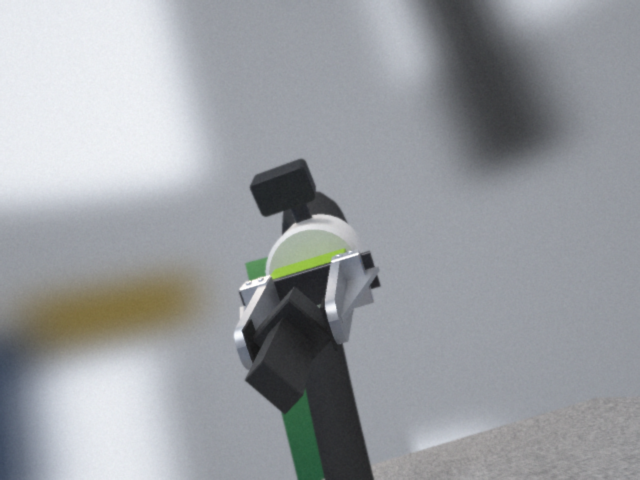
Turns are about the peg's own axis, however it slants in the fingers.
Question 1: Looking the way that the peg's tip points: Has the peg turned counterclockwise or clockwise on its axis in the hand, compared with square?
clockwise
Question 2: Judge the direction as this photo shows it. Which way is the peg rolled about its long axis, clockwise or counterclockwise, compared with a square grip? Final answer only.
counterclockwise
